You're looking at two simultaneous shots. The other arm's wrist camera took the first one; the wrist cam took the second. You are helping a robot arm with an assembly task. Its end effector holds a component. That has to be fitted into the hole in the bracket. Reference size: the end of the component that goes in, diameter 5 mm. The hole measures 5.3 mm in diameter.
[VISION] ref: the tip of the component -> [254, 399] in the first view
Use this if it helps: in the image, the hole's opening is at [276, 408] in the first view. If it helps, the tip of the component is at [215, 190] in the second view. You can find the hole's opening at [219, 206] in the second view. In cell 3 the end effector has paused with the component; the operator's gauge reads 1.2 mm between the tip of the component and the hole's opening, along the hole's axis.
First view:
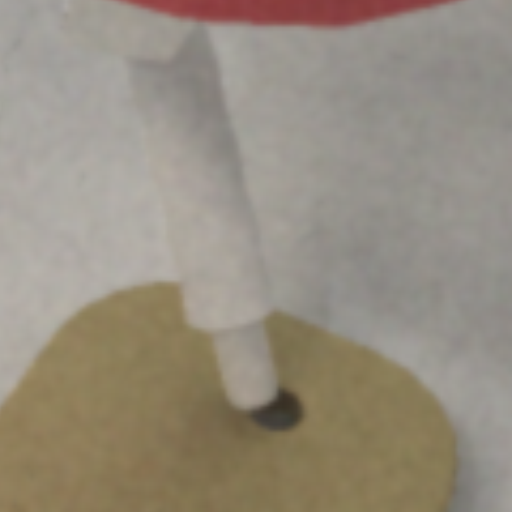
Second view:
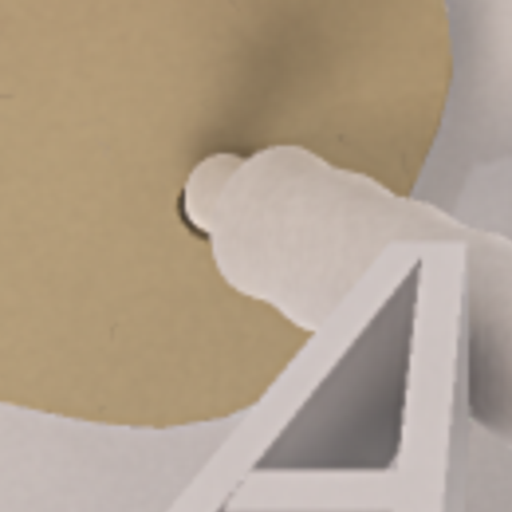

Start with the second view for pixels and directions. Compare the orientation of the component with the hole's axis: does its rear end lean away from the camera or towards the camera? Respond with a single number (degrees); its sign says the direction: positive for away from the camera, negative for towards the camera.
-21

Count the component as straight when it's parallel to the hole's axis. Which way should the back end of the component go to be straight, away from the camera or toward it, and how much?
Away from the camera, 21 degrees.

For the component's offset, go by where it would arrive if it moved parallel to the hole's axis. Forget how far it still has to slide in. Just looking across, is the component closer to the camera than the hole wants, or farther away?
closer

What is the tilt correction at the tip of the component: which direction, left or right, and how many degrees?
Right, 24°
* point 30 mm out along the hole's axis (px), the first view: [298, 190]
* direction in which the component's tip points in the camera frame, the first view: [0.24, 0.95, 0.20]
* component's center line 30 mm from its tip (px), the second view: [438, 304]
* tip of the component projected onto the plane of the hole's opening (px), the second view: [215, 178]
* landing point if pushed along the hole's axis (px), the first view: [253, 407]
